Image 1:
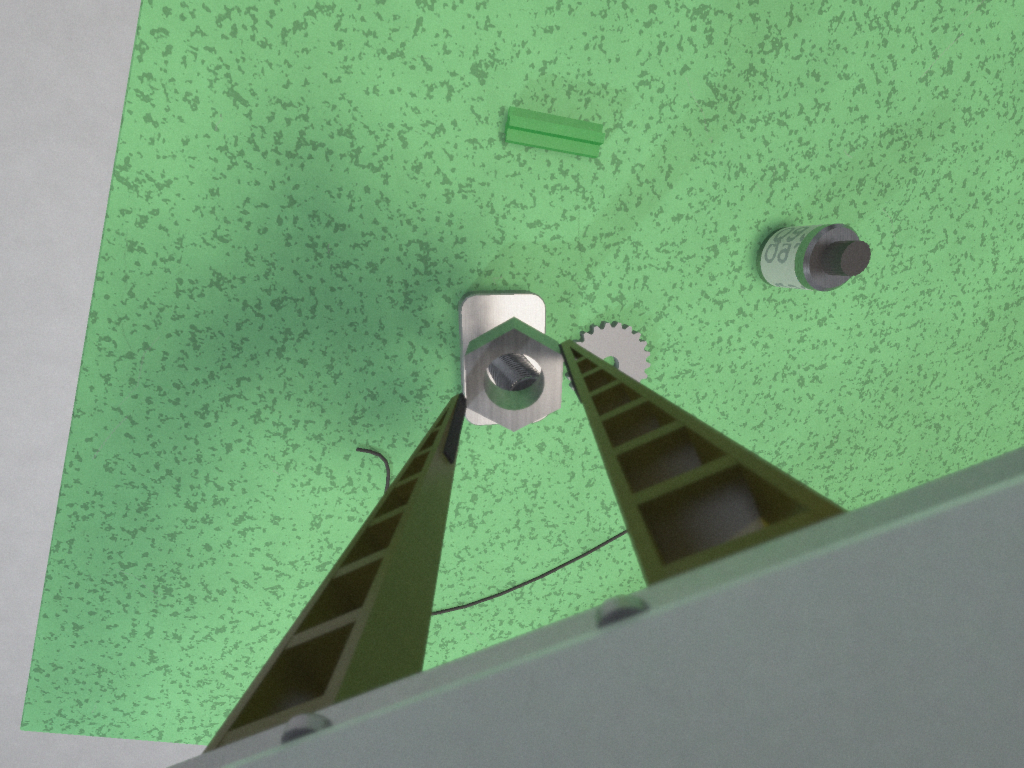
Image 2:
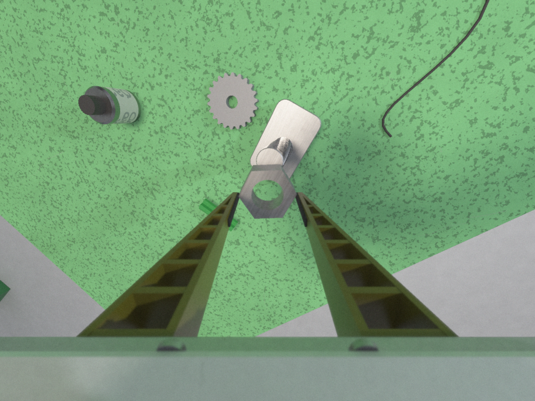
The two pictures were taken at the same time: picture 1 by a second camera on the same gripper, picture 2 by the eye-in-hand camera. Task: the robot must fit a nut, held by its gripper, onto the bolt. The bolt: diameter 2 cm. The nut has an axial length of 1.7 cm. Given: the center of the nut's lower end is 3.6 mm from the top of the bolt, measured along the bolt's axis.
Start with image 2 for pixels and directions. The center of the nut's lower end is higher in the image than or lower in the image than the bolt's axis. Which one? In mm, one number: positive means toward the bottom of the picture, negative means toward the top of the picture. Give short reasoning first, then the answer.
Leading end at x=267, y=187, bolt at x=269, y=161
Gap along the axis ≈ 3.6 mm
Pushed straight on, it lands at x=268, y=185
Its miss has a component of 23.9 px toward the bottom of the picture
Scale that way ≈ 1.39 px/mm
Offset = 23.9 / 1.39 = 17.2 mm
So: 17.2
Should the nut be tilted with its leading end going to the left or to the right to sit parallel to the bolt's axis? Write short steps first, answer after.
Leading end at x=267, y=187
10 mm back along its center line: x=267, y=191
If it were straight, that would be at x=264, y=191
The difference has a component of 2.8 px to the right
At about 1.49 px/mm, that's 2.8 / 1.49 = 1.9 mm
Its rear end leans asin(1.9 / 10) = 11° that way, so its leading end points to the left
So: right
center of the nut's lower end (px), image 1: x=513, y=365
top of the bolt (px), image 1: x=531, y=401
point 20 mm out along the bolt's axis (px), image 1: x=543, y=419
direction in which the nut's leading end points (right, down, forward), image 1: [0.00, -0.37, 0.93]
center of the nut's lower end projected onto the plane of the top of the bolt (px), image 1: x=512, y=363
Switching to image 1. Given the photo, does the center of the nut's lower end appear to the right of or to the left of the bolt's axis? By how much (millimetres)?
7.5 mm left
